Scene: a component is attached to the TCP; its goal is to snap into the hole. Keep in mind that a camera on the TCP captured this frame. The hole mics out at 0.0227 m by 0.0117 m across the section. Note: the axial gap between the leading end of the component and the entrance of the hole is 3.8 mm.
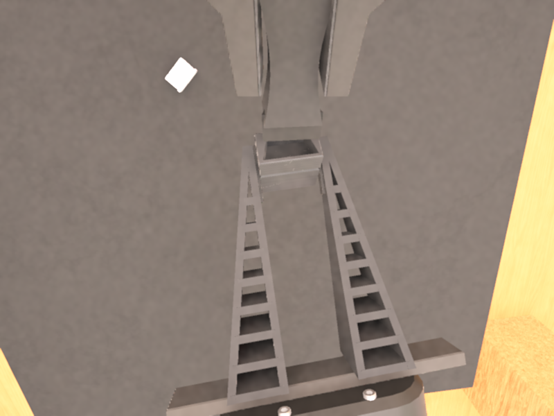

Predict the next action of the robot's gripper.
Swing the component's tail end 3° right and 20° to the near side, pivoting on its tip. Turn it 5° counterclockwise, as seen from its tail end. Shift the component 3 mm to the near side. Then push it straight in.
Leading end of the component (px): (290, 132)
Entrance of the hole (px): (288, 144)
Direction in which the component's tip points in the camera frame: [0.00, 0.69, 0.72]
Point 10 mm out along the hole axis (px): (290, 129)
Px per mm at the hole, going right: 2.5
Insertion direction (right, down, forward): [-0.03, 0.39, 0.92]
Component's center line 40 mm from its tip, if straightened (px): (298, 46)
